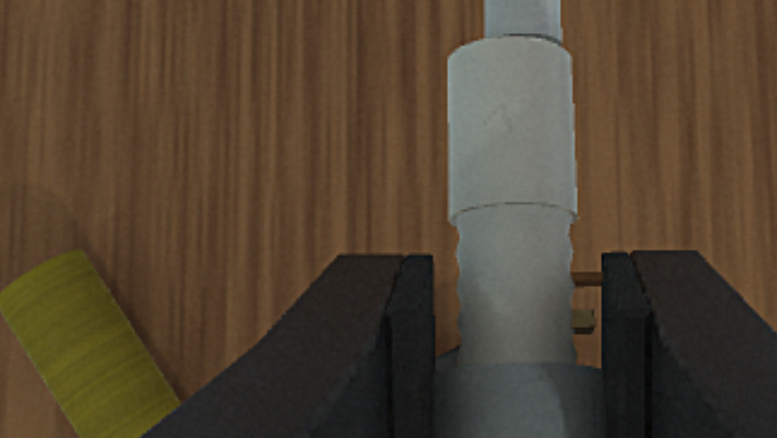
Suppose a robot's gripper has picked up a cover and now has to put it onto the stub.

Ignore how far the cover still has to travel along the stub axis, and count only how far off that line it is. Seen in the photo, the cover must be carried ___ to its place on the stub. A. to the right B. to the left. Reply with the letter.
A
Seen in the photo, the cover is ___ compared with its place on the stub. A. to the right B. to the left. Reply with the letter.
B
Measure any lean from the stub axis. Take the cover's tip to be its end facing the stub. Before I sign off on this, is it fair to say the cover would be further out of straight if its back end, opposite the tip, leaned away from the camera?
No
